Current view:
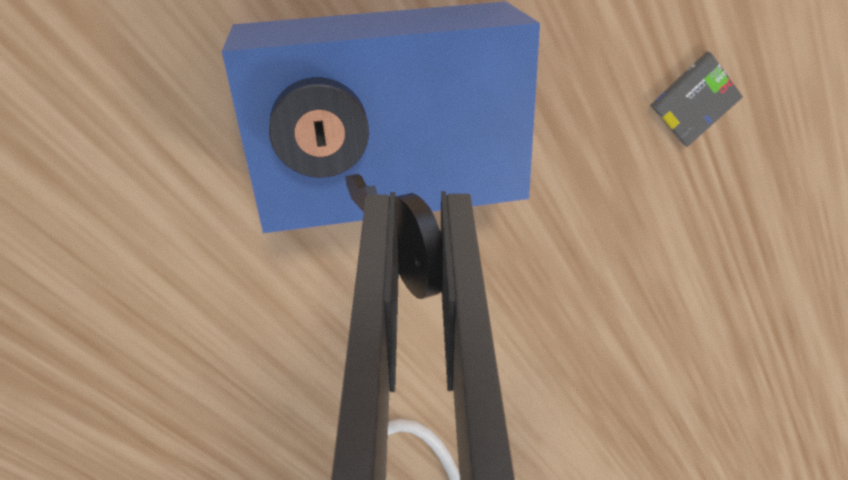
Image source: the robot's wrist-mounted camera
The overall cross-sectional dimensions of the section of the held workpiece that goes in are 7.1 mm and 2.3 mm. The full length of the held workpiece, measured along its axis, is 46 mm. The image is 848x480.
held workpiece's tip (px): [350, 179]
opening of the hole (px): [320, 133]
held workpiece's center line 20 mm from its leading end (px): [381, 211]
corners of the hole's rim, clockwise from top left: [313, 121], [322, 120], [326, 146], [317, 147]
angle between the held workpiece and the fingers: 25°
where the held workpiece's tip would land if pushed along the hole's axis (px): [343, 136]
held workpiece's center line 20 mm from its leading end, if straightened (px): [357, 222]
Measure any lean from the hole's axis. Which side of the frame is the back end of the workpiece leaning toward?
Right
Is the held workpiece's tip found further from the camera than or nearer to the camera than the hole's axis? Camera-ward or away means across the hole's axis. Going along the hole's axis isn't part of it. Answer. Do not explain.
further
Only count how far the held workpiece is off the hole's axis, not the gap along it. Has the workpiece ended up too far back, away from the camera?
Yes
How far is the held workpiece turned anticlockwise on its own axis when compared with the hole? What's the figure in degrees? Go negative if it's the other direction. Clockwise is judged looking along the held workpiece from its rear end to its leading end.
-2
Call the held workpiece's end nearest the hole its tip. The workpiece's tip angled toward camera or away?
away
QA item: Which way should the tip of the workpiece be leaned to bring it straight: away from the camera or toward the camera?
The tip should be leaned 5° toward the camera.
